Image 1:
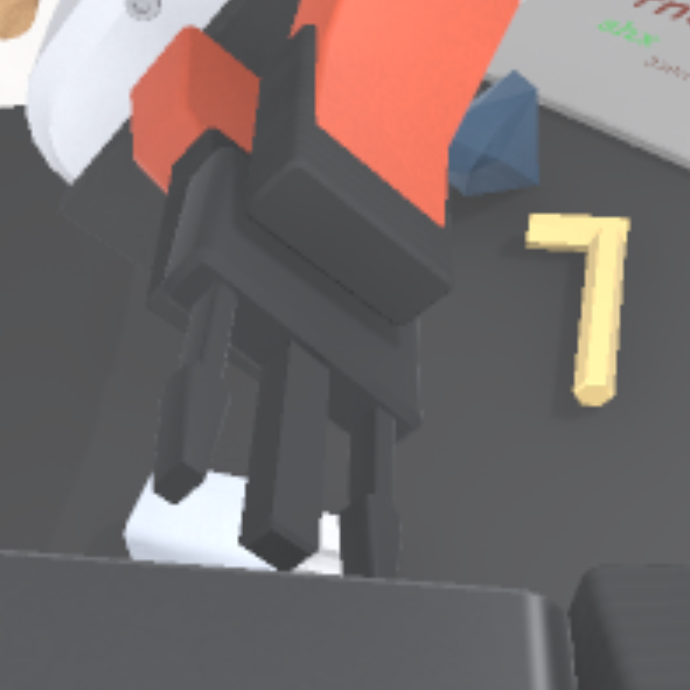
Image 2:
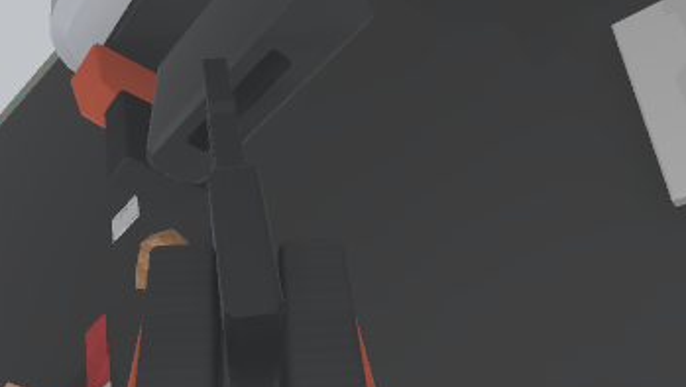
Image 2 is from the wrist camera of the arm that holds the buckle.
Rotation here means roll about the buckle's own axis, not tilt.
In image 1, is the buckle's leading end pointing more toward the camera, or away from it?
toward
